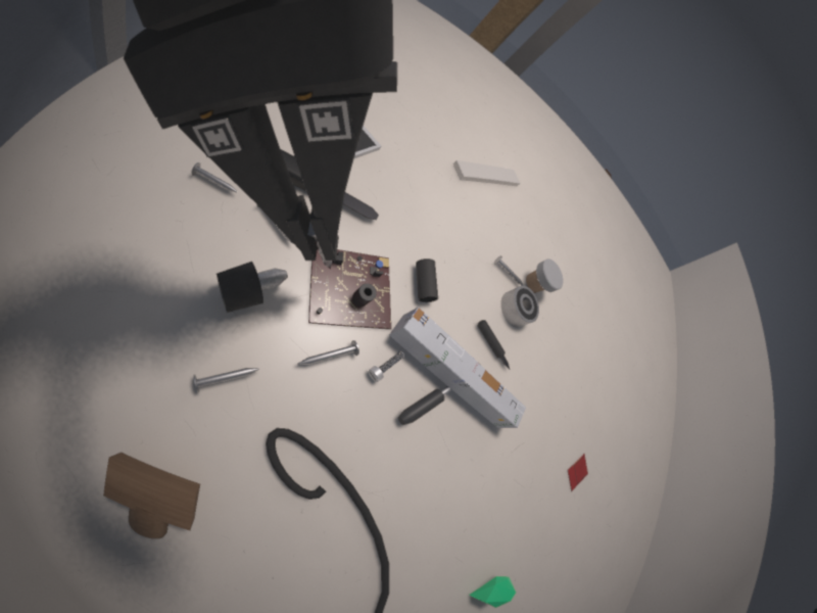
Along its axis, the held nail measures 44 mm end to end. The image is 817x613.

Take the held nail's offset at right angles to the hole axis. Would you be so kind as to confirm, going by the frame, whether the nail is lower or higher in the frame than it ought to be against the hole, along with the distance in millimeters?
Higher, 2.5 mm

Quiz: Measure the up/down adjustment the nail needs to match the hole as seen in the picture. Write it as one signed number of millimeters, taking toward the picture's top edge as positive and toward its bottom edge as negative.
-2.5 mm

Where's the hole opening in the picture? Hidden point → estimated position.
(368,291)

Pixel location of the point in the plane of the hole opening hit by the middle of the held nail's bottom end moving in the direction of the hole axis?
(322,280)

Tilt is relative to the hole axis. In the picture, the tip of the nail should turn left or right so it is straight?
left

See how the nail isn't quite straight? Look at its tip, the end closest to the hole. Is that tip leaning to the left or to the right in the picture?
Right

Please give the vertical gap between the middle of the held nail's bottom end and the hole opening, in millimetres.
21.6 mm

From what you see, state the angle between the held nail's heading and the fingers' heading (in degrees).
0 degrees

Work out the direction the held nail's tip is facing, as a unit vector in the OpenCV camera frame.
[0.00, 0.40, 0.91]

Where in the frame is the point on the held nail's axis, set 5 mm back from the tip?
(328,264)

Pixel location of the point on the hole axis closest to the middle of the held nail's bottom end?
(380,281)

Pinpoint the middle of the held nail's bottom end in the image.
(330,268)
